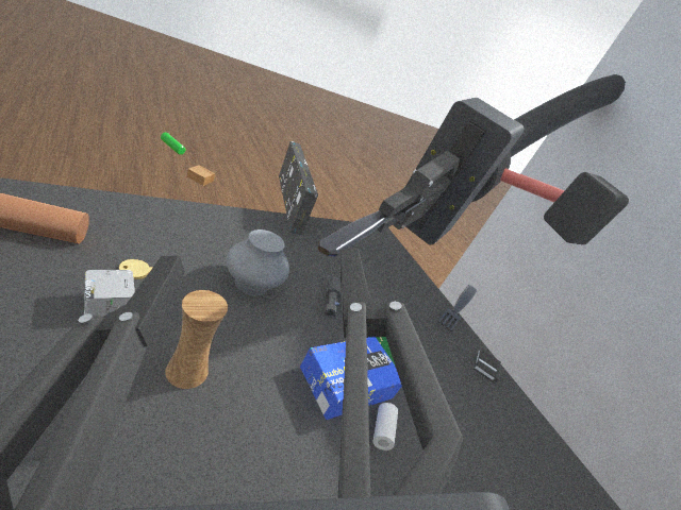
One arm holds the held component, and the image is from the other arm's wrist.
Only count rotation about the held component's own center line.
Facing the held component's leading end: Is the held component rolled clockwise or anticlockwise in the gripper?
Anticlockwise

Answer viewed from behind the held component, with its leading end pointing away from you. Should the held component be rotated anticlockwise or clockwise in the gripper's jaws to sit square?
Anticlockwise

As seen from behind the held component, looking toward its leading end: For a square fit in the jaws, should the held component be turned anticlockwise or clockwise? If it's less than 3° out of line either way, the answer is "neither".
Anticlockwise

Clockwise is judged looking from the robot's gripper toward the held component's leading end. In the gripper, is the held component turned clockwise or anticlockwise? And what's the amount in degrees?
Clockwise, 15°
